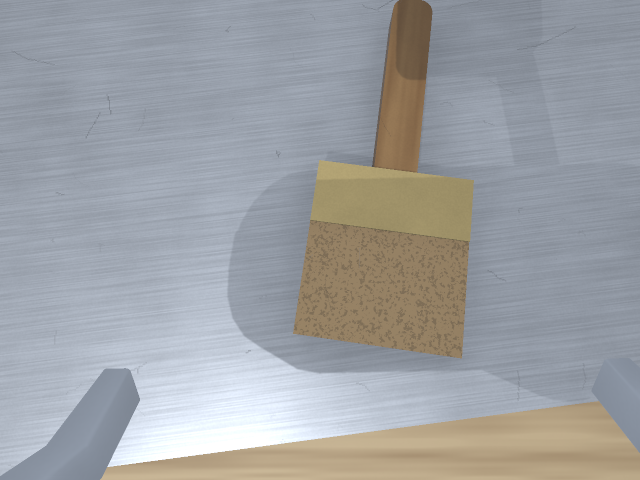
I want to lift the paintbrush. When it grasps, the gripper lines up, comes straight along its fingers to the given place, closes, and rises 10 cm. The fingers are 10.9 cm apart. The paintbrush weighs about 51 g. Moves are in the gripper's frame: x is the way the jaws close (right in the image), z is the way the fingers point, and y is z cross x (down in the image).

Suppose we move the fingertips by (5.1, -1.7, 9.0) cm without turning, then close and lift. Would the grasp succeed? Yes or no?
No

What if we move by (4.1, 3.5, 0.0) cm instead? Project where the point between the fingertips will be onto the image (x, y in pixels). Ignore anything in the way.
(510, 468)

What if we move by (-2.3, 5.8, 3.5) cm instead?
(291, 419)

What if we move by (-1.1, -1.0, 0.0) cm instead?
(319, 348)

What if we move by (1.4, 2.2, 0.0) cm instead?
(414, 440)

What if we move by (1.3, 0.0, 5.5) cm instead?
(384, 261)

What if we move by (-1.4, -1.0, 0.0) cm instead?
(306, 349)

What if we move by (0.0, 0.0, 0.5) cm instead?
(363, 363)

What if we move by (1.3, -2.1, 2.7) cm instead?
(406, 246)
